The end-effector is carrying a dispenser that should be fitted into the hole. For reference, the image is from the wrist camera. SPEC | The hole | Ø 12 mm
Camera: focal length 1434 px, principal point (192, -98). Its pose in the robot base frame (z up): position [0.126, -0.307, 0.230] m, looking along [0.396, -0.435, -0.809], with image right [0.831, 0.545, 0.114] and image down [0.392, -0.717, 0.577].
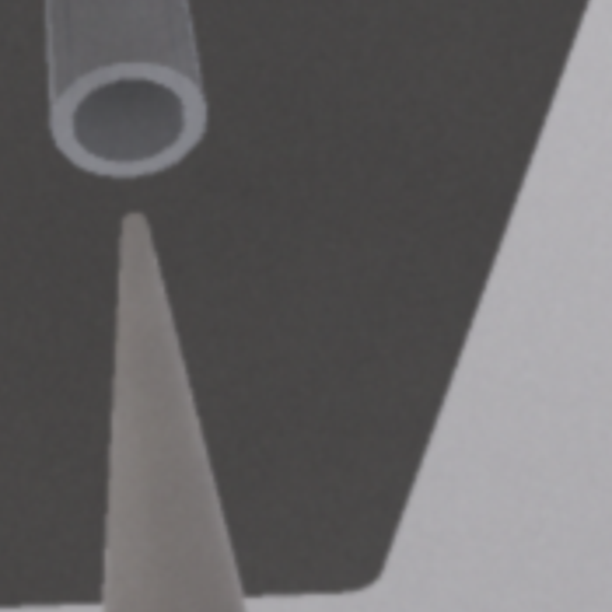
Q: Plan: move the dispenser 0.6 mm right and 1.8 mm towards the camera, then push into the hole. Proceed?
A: No. That move goes the wrong way. Move the dispenser 0.6 mm right and 1.8 mm away from the camera. Then slide it straight in.
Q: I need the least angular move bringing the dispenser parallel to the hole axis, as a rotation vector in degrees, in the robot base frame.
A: [1, 1, 0]
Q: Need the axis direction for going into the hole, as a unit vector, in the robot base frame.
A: [0.00, 0.00, -1.00]
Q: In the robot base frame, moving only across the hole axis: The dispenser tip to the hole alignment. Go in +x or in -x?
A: +x
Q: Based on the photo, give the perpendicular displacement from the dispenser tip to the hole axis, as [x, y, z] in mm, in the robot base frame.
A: [1.5, -1.1, 0.0]
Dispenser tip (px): (134, 221)
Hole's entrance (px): (129, 121)
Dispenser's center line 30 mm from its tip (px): (163, 508)
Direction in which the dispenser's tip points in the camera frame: [-0.11, -0.56, 0.82]
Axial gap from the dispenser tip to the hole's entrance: 15.3 mm
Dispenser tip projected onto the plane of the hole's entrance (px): (122, 109)
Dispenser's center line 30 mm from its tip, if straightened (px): (165, 513)
